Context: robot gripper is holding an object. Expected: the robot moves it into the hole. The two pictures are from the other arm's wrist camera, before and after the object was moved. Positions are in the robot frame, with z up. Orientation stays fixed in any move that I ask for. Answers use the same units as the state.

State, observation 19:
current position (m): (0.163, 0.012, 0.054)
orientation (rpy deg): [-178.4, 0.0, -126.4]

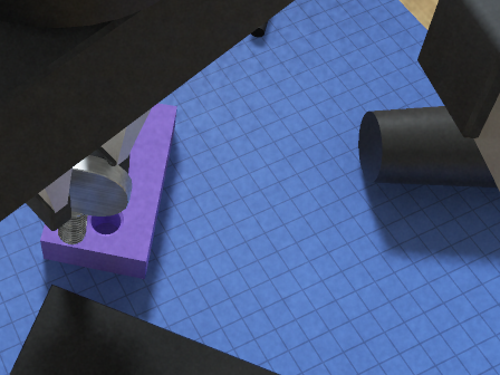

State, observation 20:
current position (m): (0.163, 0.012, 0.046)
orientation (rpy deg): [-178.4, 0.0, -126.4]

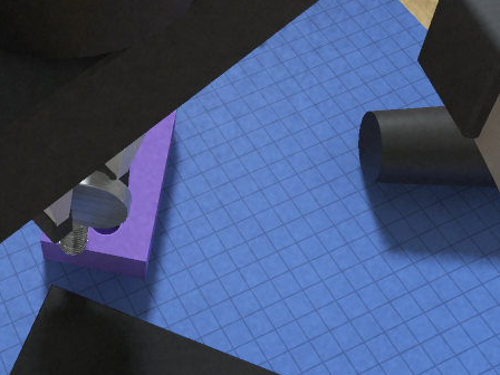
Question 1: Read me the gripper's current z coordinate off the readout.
0.046 m
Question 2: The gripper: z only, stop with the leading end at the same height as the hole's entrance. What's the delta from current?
(0.000, 0.000, -0.001)
